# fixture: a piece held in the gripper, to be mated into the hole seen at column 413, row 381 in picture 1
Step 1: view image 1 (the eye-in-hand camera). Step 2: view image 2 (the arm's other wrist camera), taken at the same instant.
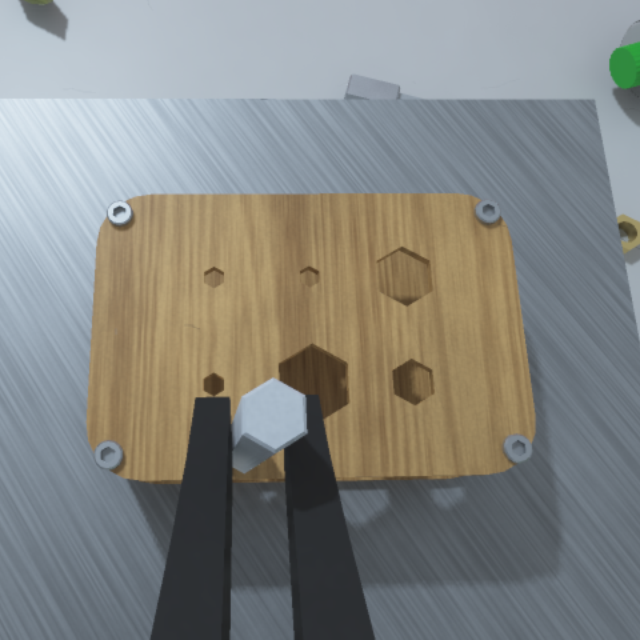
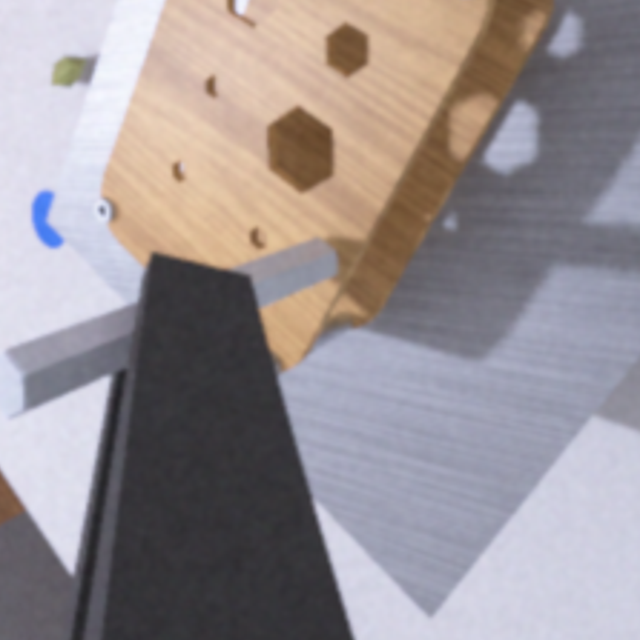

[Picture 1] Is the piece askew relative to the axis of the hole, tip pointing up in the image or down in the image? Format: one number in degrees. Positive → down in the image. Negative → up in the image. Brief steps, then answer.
Tip at (243, 451)
50 mm back along its center line: (259, 432)
If it were straight, that would be at (247, 431)
The difference has a component of 0.6 px down in the image
At about 6.47 px/mm, that's 0.6 / 6.47 = 0.1 mm
Its back end leans asin(0.1 / 50) = 0° that way
So: 0

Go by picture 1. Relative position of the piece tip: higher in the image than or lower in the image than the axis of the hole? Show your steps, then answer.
Tip at (243, 451), hole at (413, 381)
Gap along the axis ≈ 1.5 mm
Pushed straight in, it lands at (243, 452)
Its miss has a component of 70.8 px down in the image
Scale that way ≈ 4.48 px/mm
Offset = 70.8 / 4.48 = 15.8 mm
So: Lower

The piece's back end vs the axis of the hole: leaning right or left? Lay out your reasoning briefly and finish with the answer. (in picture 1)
Tip at (243, 451)
50 mm back along its center line: (259, 432)
If it were straight, that would be at (247, 431)
The difference has a component of 12.3 px right
At about 6.29 px/mm, that's 12.3 / 6.29 = 2.0 mm
Its back end leans asin(2.0 / 50) = 2° that way, so its tip points left
So: Right

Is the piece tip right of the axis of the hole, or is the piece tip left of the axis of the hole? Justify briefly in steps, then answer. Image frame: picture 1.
Tip at (243, 451), hole at (413, 381)
Gap along the axis ≈ 1.5 mm
Pushed straight in, it lands at (243, 452)
Its miss has a component of 171.8 px left
Scale that way ≈ 4.37 px/mm
Offset = 171.8 / 4.37 = 39.3 mm
So: Left
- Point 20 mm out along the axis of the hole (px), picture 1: (435, 367)
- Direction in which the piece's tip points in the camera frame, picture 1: [-0.07, 0.33, 0.94]
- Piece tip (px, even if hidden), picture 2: (319, 259)
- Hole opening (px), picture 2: (346, 50)
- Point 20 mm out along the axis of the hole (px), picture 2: (286, 55)
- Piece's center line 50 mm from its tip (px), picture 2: (147, 328)
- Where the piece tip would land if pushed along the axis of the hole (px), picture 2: (323, 257)

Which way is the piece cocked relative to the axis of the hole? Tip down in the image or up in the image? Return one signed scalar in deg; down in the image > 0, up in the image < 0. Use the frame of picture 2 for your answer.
1
